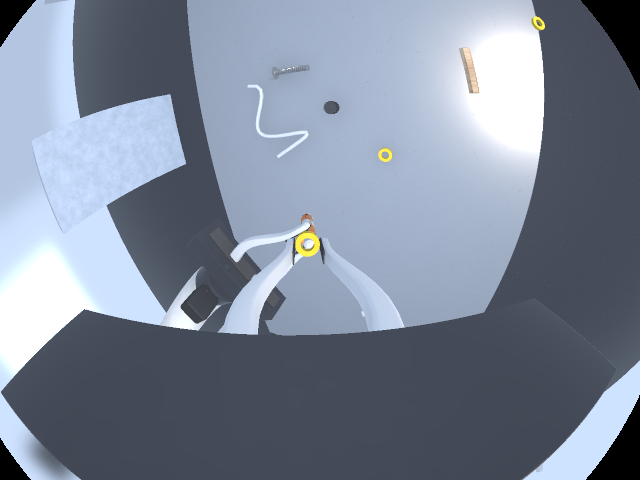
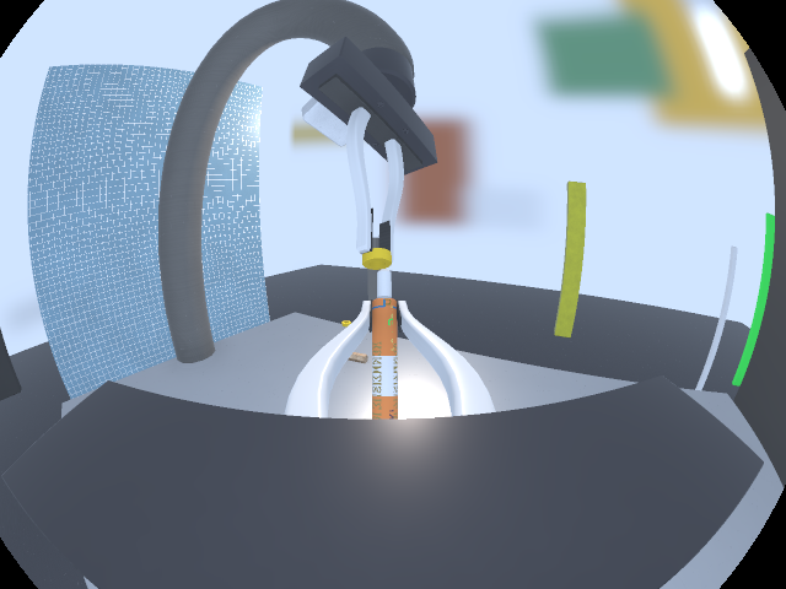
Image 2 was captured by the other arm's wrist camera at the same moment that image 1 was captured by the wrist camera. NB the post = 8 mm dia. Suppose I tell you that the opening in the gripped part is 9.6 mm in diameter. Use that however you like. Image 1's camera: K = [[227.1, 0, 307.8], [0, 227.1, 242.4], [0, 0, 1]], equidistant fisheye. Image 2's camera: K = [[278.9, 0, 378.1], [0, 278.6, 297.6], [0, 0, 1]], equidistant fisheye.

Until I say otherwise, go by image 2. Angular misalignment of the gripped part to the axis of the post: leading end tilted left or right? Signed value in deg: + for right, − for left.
2
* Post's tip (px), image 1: (309, 245)
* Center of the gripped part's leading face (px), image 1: (307, 242)
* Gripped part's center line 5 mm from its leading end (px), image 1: (307, 244)
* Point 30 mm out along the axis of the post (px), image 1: (311, 260)
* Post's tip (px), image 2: (384, 270)
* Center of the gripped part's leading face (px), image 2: (377, 264)
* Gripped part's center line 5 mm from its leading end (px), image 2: (376, 256)
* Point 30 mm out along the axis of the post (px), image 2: (383, 224)
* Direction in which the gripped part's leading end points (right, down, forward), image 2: [0.04, 0.96, -0.29]
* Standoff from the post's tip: 3.9 mm
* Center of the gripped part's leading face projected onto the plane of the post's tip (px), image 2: (377, 270)
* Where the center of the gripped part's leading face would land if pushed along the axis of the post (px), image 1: (307, 241)
